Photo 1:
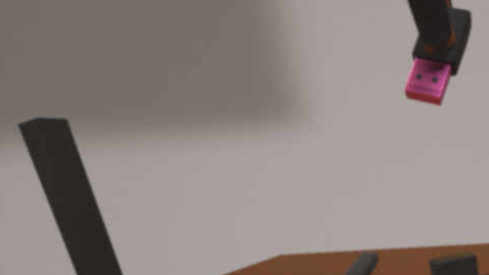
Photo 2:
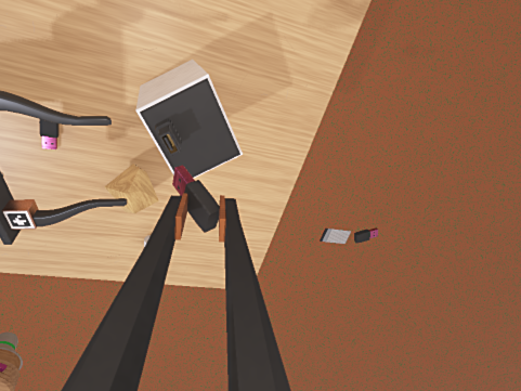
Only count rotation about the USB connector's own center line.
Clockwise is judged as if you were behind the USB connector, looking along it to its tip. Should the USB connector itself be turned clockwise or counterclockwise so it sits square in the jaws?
counterclockwise
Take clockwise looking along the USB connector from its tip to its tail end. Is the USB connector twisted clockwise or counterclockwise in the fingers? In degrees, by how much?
counterclockwise, 12 degrees
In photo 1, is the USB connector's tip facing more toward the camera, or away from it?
toward
